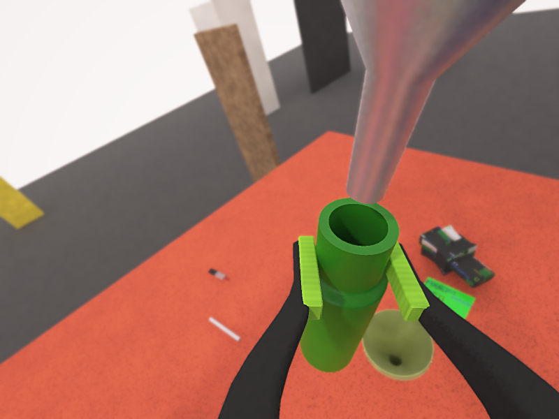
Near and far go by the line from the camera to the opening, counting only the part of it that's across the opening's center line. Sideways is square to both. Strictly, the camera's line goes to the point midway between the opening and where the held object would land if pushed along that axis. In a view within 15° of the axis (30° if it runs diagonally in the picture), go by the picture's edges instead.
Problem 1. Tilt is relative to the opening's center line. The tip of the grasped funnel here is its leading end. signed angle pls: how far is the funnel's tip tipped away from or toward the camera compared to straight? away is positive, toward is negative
+1.7°
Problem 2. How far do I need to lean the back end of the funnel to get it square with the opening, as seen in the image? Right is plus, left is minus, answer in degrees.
-1.8°
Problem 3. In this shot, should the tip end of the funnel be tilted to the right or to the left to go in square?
It should be tilted to the right.
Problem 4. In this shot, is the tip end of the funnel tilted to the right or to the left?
It's tilted to the left.
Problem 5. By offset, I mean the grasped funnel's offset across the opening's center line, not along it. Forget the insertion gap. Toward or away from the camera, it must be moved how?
Away from the camera
